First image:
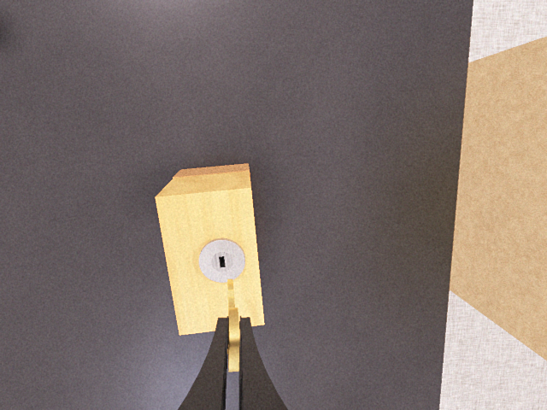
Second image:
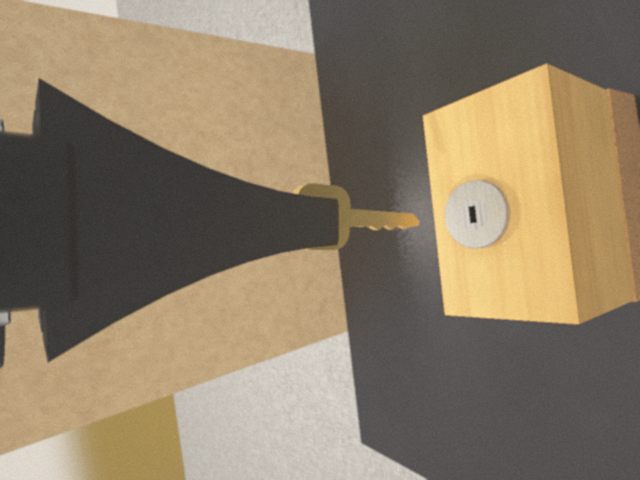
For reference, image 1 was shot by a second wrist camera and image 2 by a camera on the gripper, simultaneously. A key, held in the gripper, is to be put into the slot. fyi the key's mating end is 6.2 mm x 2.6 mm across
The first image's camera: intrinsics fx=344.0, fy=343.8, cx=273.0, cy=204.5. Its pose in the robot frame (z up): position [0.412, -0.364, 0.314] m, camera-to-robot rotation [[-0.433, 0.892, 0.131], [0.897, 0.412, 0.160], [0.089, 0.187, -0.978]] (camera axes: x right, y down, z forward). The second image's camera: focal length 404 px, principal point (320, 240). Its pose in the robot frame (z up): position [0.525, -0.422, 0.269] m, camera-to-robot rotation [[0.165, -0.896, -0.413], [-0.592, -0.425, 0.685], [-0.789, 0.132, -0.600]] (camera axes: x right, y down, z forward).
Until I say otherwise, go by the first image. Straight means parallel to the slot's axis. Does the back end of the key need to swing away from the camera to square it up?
No
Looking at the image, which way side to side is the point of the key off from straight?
Left
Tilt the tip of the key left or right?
Right
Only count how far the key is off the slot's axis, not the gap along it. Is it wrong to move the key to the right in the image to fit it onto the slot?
Yes
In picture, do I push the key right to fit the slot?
No
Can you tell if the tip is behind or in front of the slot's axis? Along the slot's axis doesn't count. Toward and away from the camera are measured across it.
in front
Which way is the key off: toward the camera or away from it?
Toward the camera, 3 mm.
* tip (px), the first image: (230, 280)
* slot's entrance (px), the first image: (222, 261)
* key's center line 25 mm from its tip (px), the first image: (231, 312)
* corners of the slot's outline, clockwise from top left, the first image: (218, 256), (224, 256), (225, 267), (220, 267)
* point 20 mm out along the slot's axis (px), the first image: (220, 278)
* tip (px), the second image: (415, 223)
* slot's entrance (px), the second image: (472, 214)
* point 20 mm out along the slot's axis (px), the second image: (440, 215)
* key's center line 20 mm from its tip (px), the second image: (373, 220)
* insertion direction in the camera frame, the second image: [0.80, -0.06, 0.60]
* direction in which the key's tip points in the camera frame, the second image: [0.83, 0.02, 0.56]
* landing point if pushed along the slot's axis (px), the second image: (460, 221)
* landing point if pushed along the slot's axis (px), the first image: (231, 257)
